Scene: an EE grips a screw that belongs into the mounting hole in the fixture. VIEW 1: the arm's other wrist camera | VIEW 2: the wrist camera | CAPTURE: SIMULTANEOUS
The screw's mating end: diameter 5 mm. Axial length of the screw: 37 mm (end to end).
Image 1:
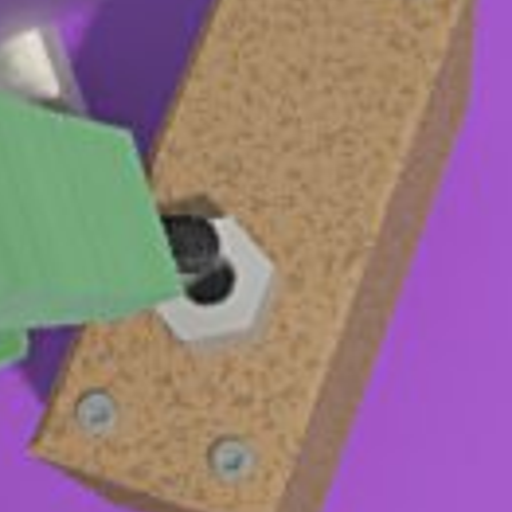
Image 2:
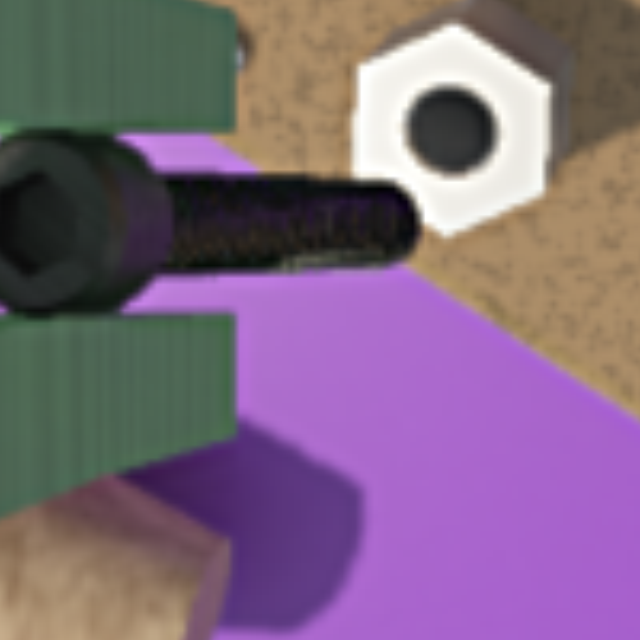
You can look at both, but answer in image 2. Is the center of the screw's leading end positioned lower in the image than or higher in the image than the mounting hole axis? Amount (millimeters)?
0.7 mm lower
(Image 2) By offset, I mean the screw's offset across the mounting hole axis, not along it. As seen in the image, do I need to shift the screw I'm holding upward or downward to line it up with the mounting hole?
upward
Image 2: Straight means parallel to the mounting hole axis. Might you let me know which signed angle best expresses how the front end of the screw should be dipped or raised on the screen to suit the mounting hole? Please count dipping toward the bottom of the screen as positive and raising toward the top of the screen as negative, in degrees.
-18°
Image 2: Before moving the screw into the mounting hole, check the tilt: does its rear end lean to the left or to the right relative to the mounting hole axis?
Left
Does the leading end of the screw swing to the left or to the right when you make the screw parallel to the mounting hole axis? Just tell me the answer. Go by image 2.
Left
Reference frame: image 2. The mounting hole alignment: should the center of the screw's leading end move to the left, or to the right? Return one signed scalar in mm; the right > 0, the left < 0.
0.7
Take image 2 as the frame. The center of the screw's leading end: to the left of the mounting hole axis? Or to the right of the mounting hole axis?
Left
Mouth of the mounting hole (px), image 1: (206, 278)
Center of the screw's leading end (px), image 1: (195, 244)
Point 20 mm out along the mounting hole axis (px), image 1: (178, 223)
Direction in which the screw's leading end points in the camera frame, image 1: [0.22, 0.03, 0.97]
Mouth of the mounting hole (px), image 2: (451, 131)
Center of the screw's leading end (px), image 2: (381, 224)
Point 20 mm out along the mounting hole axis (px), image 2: (372, 243)
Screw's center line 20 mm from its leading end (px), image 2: (217, 223)
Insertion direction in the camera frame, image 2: [0.07, -0.29, 0.96]
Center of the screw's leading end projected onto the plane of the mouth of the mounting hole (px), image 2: (439, 142)
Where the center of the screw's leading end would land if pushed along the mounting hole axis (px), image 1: (215, 283)
